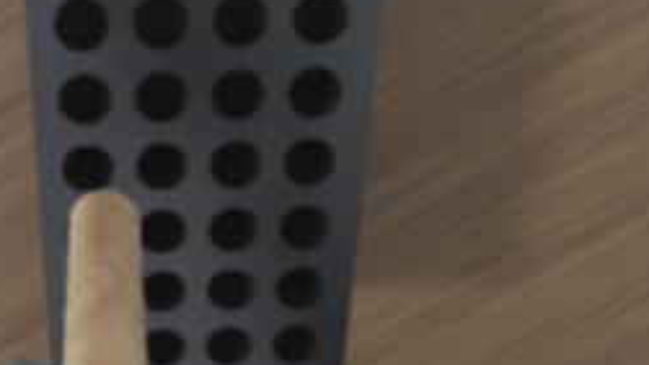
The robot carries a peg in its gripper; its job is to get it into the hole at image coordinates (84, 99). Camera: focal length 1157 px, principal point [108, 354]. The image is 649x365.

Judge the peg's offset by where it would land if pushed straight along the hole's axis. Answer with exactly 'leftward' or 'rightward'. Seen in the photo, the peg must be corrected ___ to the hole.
leftward
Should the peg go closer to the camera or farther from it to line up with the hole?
Farther
